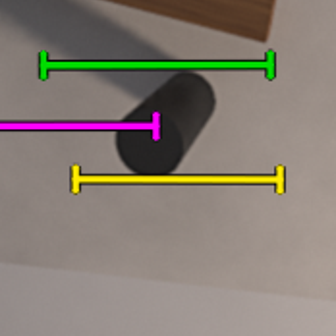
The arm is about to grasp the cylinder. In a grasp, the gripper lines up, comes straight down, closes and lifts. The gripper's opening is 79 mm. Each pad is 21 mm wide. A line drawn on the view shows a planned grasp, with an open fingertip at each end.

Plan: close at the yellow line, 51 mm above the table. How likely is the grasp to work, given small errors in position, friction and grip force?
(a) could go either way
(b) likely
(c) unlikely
c
